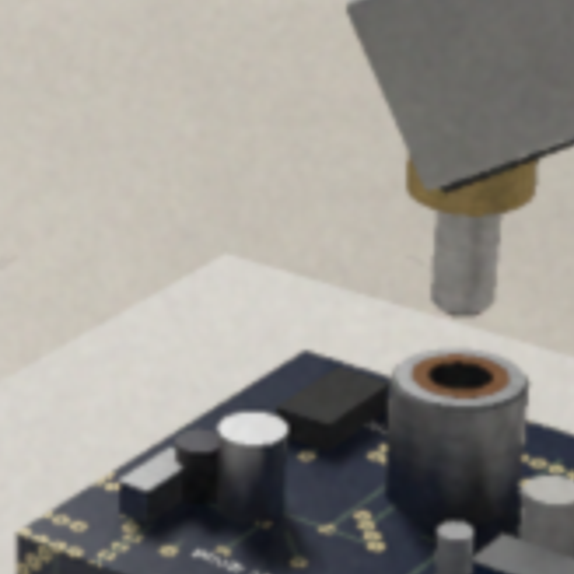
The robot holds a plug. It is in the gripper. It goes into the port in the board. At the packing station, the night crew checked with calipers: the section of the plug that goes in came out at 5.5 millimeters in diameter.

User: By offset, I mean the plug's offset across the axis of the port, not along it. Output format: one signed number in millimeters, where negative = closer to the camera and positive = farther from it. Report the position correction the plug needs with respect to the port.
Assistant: 9
